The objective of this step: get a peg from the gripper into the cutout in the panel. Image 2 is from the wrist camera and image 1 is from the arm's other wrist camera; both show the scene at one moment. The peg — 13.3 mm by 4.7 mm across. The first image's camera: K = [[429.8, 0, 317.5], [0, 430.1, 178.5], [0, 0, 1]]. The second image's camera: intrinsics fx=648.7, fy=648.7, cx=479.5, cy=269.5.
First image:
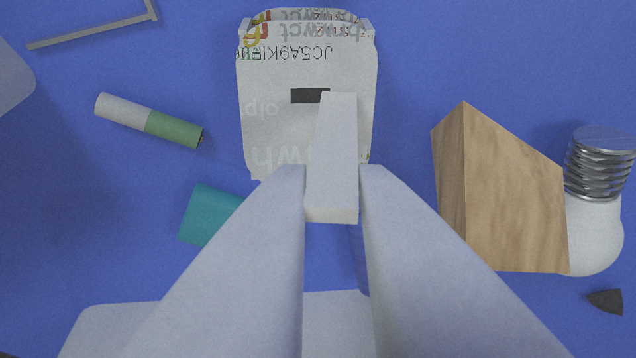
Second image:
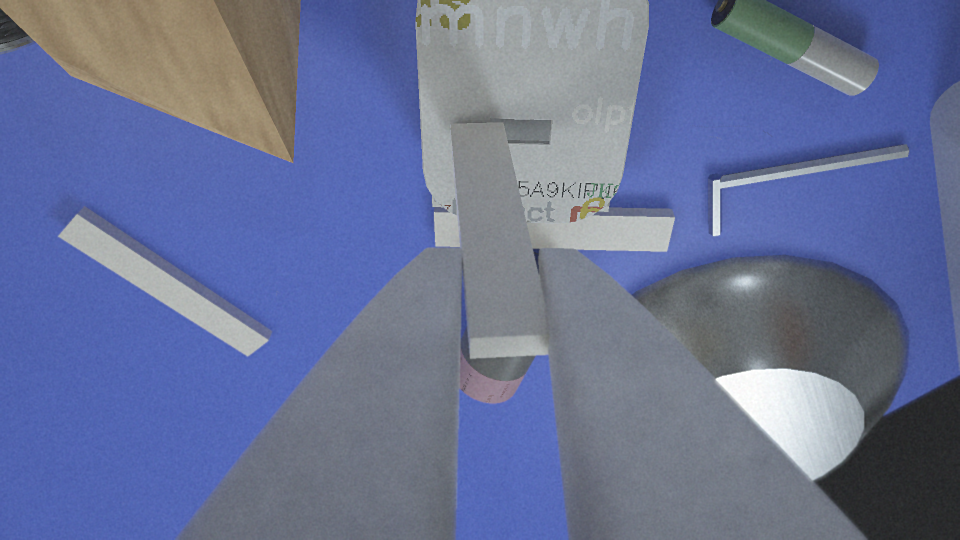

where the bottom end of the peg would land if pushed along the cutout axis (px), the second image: [476, 129]
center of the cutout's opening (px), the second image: [520, 131]
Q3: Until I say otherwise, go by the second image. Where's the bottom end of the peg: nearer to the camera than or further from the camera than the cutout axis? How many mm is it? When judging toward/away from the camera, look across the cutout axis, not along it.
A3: 0.3 mm nearer
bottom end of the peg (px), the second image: [476, 131]
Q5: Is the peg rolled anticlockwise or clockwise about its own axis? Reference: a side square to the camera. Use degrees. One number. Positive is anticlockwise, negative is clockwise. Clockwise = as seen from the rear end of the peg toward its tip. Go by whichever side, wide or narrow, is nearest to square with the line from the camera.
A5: -9
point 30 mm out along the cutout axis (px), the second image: [522, 196]
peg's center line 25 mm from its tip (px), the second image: [485, 184]
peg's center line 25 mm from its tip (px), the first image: [337, 125]
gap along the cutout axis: 0.9 mm
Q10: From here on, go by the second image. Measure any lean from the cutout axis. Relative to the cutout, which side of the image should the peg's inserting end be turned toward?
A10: Right
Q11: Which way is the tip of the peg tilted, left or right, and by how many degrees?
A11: Left, 6 degrees
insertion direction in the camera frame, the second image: [0.03, -0.63, 0.78]
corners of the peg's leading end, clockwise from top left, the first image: [321, 91], [356, 92], [355, 104], [321, 102]
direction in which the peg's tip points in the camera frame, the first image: [0.07, -0.54, 0.84]
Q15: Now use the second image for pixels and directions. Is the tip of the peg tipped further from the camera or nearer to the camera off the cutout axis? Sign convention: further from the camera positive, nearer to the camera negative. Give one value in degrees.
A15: 0
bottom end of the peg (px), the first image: [339, 97]
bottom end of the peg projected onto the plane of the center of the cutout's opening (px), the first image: [338, 96]
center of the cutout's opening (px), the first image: [310, 96]
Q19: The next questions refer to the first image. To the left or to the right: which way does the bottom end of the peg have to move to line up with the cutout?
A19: left
